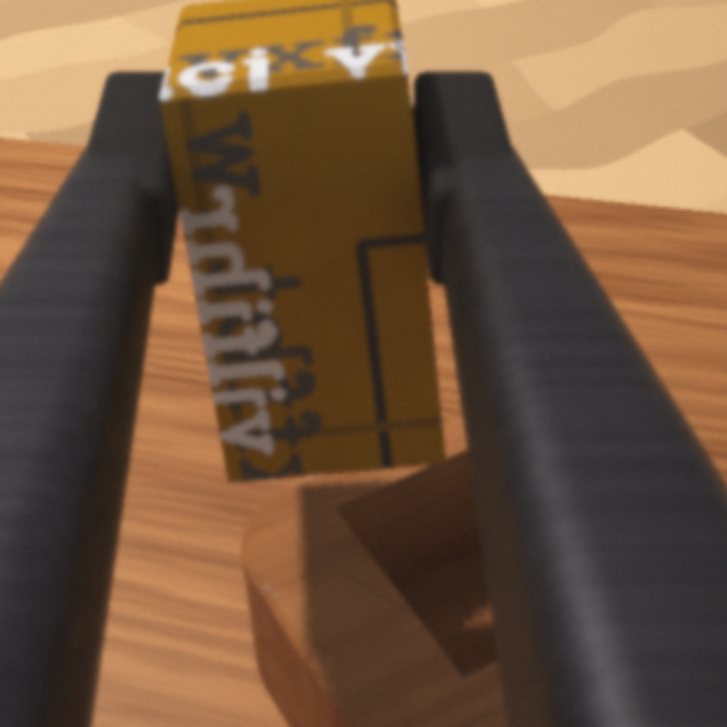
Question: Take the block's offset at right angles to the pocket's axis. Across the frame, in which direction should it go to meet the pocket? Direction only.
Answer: right
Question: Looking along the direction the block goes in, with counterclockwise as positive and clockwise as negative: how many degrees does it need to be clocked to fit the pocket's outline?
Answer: 27°
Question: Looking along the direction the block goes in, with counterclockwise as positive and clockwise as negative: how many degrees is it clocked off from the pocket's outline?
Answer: -27°
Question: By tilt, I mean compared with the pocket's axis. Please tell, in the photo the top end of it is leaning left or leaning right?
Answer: left
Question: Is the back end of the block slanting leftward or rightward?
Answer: It slants leftward.
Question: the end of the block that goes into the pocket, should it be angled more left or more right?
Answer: left
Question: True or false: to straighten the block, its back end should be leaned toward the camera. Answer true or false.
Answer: true
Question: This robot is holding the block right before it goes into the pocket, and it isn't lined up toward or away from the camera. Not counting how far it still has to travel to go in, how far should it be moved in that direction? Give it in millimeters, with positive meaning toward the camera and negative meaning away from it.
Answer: +3.6 mm
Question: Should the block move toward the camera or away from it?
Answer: toward
